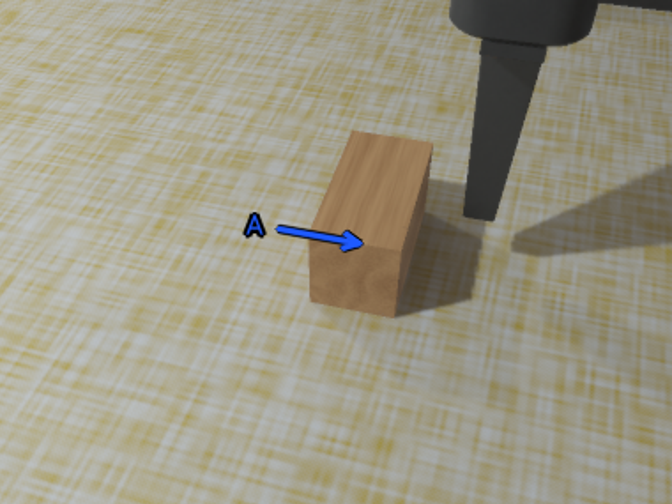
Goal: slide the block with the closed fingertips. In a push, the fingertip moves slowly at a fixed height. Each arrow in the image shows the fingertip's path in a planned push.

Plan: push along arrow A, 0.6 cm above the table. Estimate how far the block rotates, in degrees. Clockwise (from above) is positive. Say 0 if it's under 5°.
0
